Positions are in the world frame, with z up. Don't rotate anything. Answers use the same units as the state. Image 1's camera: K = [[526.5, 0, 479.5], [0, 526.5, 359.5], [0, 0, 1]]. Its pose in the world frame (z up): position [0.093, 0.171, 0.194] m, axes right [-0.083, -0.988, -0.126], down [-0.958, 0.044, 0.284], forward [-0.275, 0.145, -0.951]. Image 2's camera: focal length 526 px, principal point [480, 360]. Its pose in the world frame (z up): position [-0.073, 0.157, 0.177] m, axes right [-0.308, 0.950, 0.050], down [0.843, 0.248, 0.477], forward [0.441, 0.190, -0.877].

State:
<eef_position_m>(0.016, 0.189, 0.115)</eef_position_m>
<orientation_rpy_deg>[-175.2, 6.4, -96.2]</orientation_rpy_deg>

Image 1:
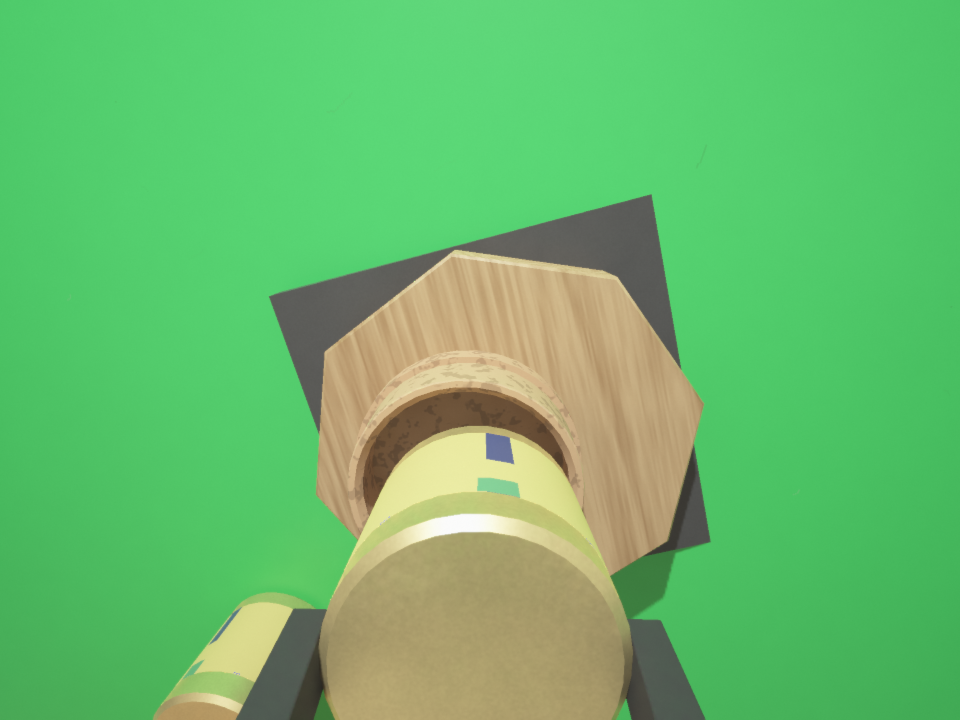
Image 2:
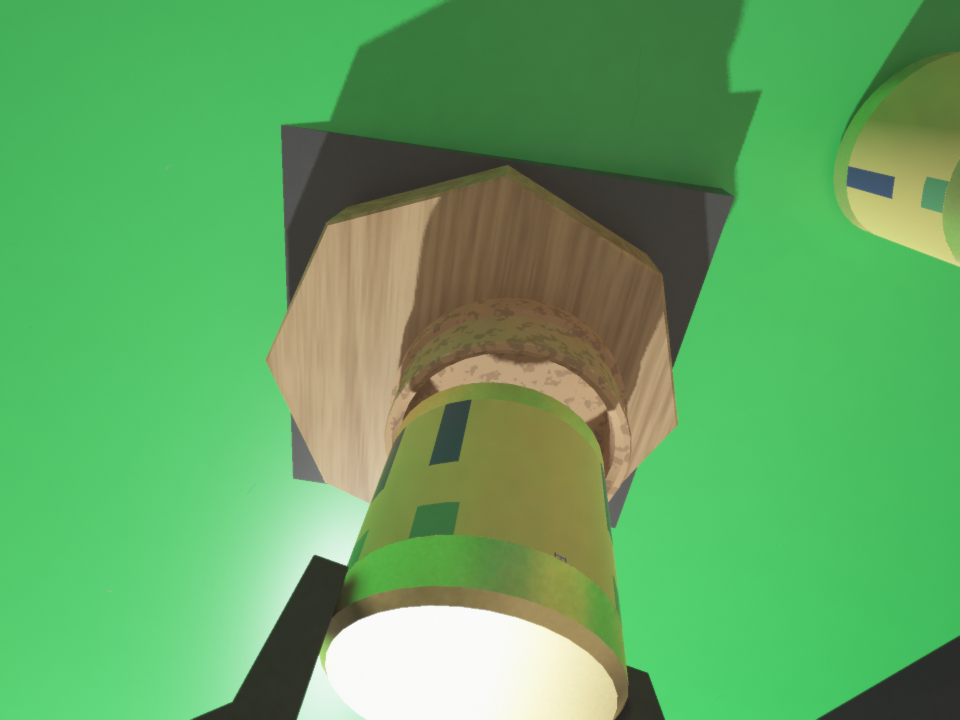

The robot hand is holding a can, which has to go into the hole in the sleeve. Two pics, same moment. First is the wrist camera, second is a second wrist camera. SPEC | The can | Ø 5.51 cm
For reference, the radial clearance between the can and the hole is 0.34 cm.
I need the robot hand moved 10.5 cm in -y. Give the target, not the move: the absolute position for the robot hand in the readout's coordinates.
(0.016, 0.084, 0.115)
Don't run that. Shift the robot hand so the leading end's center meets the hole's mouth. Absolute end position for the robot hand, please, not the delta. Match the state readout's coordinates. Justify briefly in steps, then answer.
Now at (0.016, 0.189, 0.115)
Move by (0.003, 0.005, -0.009)
x: 0.016 + 0.003 = 0.019
y: 0.189 + 0.005 = 0.194
z: 0.115 - 0.009 = 0.106
Final answer: (0.019, 0.194, 0.106)
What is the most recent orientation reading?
[-175.2, 6.4, -96.2]
